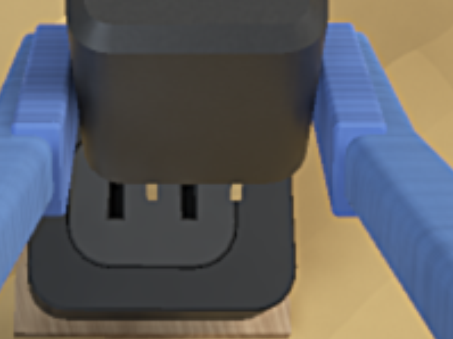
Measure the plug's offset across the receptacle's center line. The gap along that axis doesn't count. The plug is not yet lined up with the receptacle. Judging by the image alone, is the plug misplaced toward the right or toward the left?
Toward the right
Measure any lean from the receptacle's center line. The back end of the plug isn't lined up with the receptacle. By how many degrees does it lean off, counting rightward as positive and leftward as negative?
-6°
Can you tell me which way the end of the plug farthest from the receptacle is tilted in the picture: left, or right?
Left
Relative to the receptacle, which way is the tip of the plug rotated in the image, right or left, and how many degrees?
Right, 6 degrees
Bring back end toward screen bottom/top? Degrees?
Toward screen bottom, 14°
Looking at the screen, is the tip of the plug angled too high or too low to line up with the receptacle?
Too low
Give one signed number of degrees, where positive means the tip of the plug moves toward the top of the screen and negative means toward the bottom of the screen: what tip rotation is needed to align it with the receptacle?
14
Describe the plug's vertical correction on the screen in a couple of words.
Move it up
